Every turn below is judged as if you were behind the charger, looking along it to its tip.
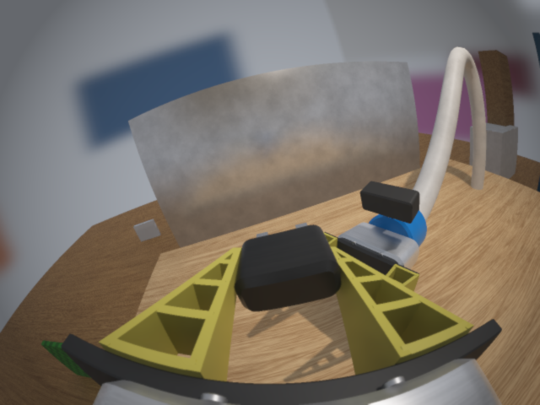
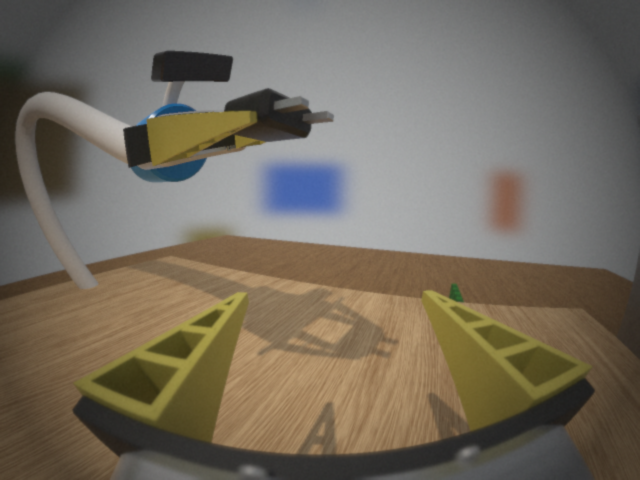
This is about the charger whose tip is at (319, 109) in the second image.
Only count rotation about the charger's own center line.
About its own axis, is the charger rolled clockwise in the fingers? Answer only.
no
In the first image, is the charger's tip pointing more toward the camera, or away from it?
away
